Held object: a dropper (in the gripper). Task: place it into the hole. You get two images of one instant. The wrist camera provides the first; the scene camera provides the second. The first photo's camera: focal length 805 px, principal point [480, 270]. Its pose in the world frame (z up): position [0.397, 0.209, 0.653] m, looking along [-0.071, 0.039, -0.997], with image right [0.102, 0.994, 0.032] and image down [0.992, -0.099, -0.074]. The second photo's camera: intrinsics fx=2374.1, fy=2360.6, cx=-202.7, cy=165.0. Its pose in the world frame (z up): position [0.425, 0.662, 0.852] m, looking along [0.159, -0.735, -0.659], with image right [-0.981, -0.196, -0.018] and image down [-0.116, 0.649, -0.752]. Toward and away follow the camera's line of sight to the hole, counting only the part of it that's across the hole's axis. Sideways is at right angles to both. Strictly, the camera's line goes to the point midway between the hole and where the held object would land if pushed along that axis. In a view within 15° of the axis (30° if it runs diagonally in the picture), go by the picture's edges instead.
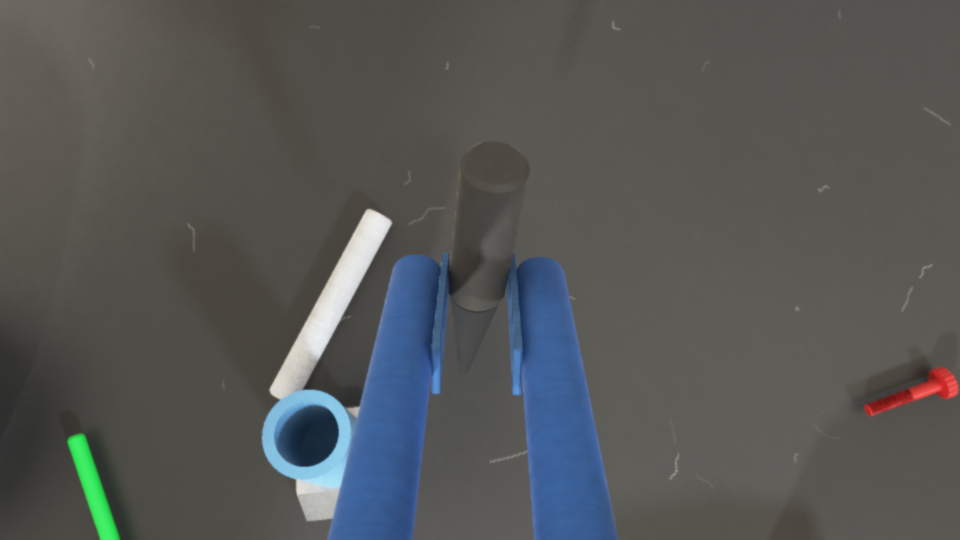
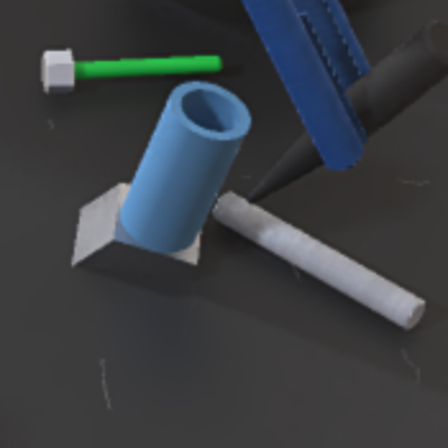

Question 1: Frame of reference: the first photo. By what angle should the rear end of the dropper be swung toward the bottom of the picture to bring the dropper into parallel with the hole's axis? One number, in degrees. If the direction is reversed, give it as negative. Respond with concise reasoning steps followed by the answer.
Tip at [463, 369]
50 mm back along its center line: [482, 246]
If it were straight, that would be at [460, 321]
The difference has a component of 78.6 px toward the top of the picture
At about 4.98 px/mm, that's 78.6 / 4.98 = 15.8 mm
Its rear end leans asin(15.8 / 50) = 18° that way, so its tip points toward the bottom of the picture
Final answer: 18
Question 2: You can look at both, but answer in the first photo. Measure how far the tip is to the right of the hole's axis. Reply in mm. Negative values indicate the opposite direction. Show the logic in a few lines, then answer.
Tip at [463, 369], hole at [306, 433]
Gap along the axis ≈ 8.6 mm
Pushed straight in, it lands at [464, 376]
Its miss has a component of 155.7 px right
Scale that way ≈ 3.93 px/mm
Offset = 155.7 / 3.93 = 39.6 mm
Final answer: 39.6
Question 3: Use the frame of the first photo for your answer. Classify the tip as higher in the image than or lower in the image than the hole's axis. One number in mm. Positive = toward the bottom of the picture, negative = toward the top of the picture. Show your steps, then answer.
Tip at [463, 369], hole at [306, 433]
Gap along the axis ≈ 8.6 mm
Pushed straight in, it lands at [464, 376]
Its miss has a component of 58.0 px toward the top of the picture
Scale that way ≈ 3.95 px/mm
Offset = 58.0 / 3.95 = 14.7 mm
Final answer: -14.7
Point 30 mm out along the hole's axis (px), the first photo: [279, 418]
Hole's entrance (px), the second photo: [210, 110]
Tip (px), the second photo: [250, 200]
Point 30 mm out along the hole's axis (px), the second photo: [248, 26]
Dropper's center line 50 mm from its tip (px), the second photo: [379, 96]
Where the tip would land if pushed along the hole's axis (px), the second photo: [238, 224]
